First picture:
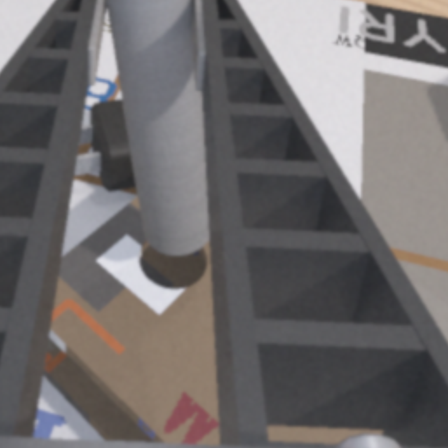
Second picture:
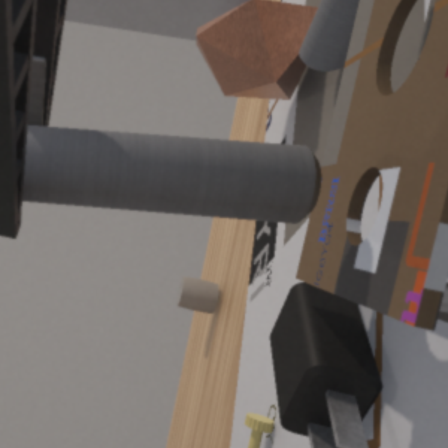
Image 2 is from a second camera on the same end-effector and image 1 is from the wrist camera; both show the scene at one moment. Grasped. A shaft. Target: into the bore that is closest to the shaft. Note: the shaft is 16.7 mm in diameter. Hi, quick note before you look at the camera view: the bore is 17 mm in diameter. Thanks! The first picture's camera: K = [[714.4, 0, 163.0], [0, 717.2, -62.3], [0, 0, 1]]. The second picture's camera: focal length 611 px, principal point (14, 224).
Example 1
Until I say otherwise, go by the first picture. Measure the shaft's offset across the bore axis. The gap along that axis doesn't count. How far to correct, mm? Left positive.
1.0 mm

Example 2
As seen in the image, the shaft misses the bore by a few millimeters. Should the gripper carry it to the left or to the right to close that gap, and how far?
To the left, 1.0 mm

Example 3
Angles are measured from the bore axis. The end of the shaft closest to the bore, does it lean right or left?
It leans right.

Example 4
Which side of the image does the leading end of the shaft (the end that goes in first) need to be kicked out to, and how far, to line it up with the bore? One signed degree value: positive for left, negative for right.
9.0°

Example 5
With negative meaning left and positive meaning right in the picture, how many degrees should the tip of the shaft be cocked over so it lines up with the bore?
-9.0°

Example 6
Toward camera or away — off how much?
2.1 mm toward the camera.

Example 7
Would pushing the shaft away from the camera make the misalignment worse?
No
